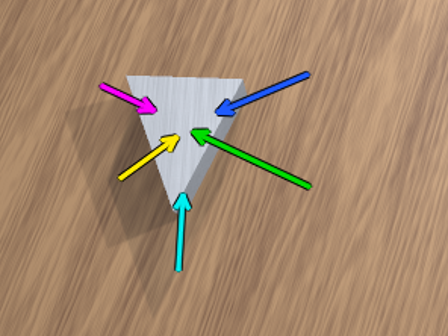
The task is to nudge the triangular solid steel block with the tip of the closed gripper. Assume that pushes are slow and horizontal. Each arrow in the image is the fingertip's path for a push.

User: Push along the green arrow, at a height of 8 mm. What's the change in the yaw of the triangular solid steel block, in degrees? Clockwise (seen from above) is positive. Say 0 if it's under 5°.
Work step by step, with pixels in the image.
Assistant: The push goes from [308, 186] to [194, 132].
In the image, it goes mostly left.
The center of mass is at [185, 127].
The push's line passes through the center of mass.
Pushing left, through the center of mass, slides it with almost no turn.
Answer: 0
